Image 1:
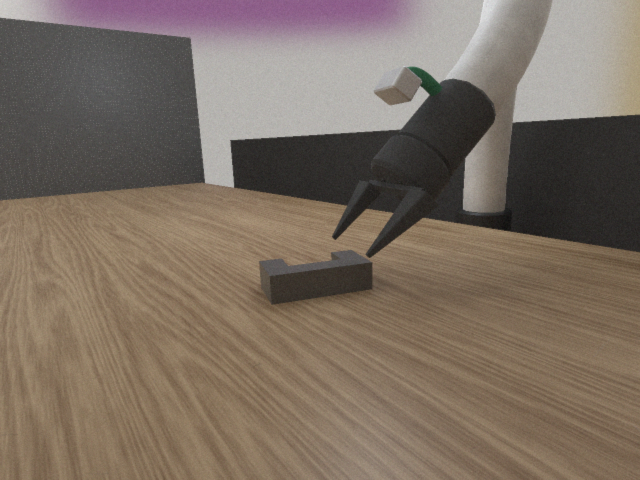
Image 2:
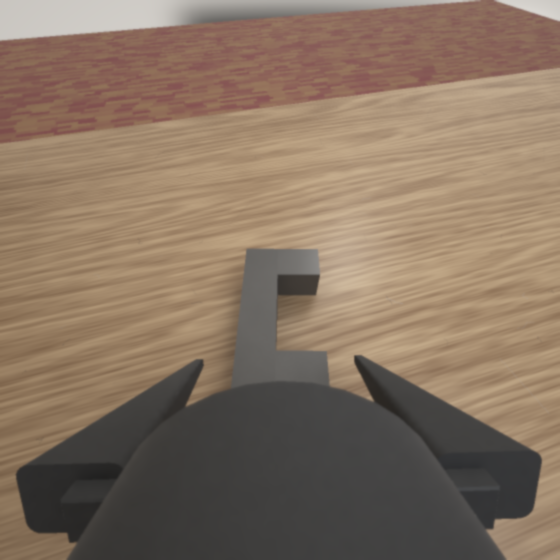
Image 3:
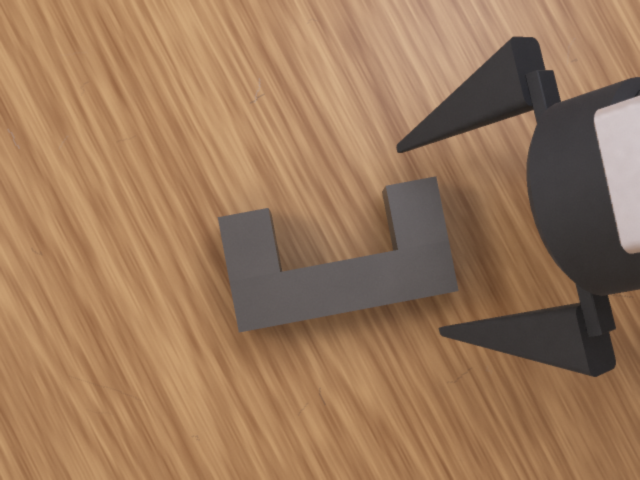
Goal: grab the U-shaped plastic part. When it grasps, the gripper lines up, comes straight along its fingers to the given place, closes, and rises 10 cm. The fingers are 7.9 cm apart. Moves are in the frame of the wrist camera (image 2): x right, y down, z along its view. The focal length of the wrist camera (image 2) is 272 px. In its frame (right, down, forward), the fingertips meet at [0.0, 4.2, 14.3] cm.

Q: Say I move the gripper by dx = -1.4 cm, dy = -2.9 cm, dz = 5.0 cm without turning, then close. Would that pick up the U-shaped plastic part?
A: Yes.

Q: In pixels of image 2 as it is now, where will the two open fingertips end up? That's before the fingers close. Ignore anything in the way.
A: [204, 299] and [315, 297]
